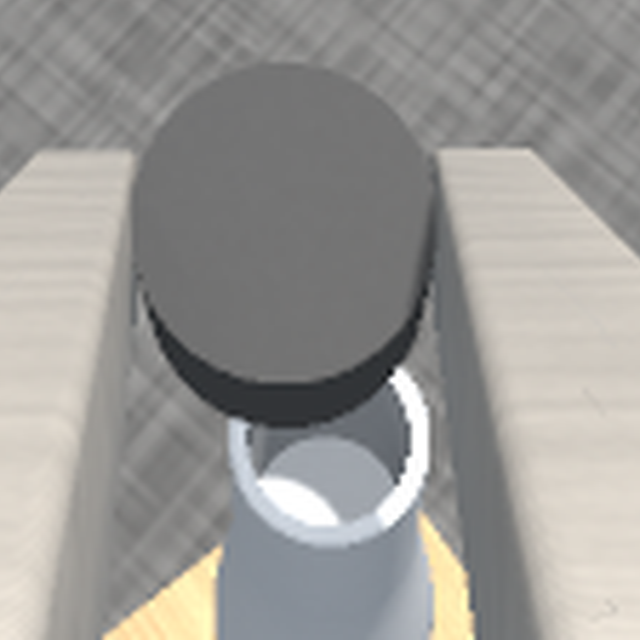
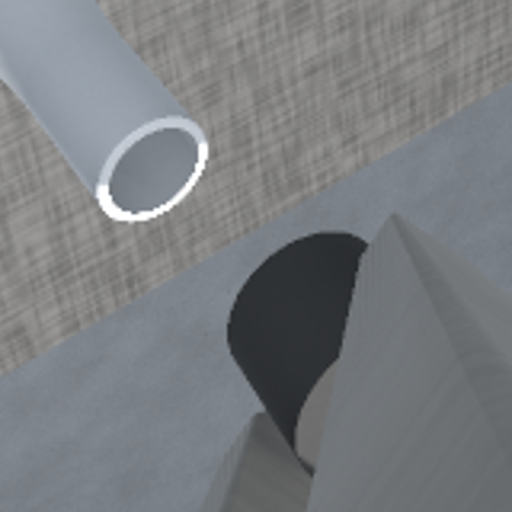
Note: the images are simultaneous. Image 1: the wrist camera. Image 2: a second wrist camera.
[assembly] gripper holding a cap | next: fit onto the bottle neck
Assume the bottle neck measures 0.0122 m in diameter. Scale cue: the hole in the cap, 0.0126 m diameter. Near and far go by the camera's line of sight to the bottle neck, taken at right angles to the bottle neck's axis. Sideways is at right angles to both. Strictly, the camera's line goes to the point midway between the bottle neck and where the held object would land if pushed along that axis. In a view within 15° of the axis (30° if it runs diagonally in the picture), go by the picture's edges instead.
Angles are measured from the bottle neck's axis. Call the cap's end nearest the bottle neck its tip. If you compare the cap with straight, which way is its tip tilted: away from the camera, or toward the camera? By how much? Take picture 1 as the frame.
Away from the camera, 8 degrees
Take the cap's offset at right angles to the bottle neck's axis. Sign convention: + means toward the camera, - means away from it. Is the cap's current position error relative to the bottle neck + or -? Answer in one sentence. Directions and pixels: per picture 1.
The error is -.
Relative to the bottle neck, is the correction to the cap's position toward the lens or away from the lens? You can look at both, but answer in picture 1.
Toward the lens
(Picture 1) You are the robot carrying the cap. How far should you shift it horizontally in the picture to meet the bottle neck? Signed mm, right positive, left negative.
+2.6 mm
